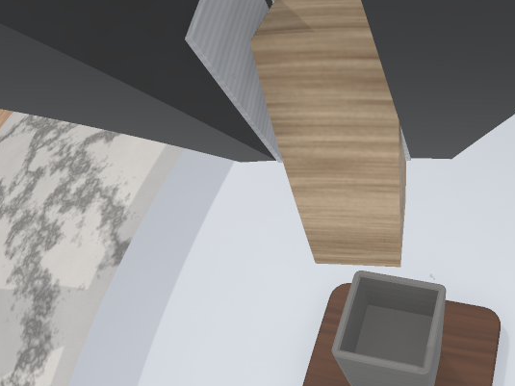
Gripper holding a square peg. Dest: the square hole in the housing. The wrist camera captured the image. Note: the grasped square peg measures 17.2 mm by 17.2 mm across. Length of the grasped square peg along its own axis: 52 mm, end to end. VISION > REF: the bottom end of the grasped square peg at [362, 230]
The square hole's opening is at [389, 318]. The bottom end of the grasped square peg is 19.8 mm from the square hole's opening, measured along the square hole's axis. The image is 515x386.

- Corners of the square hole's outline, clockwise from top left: [360, 275], [438, 289], [422, 366], [339, 349]
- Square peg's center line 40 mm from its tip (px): [342, 73]
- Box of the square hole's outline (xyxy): [339, 275, 438, 366]
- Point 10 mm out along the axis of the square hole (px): [386, 300]
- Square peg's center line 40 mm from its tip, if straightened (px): [333, 72]
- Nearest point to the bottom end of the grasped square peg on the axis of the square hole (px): [382, 278]
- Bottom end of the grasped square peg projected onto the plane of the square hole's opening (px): [371, 276]
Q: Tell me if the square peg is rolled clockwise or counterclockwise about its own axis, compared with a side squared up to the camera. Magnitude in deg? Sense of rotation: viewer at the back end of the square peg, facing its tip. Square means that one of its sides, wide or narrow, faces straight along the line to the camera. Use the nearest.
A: Clockwise, 13°
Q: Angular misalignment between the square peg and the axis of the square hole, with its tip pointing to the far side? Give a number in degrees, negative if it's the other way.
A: 1
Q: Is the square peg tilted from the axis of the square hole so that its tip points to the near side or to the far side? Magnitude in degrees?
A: Far side, 1°
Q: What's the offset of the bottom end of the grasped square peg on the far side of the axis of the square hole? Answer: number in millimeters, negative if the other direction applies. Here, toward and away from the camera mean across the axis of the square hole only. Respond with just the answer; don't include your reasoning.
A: 12.1
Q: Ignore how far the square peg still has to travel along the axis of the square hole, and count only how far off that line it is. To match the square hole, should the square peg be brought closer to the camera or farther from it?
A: Closer
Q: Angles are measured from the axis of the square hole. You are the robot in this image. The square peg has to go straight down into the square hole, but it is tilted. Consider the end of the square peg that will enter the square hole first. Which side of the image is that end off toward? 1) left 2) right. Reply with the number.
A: 1
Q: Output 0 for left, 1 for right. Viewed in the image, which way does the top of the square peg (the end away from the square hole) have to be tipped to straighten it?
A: 0
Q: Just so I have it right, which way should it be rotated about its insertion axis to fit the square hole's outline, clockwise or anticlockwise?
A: Clockwise
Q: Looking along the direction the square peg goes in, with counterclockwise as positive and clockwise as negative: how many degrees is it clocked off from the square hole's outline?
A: 9°
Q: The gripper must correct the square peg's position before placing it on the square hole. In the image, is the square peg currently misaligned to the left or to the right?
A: To the left
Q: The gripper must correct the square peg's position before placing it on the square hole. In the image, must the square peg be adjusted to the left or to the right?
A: To the right
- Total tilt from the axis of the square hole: 2°
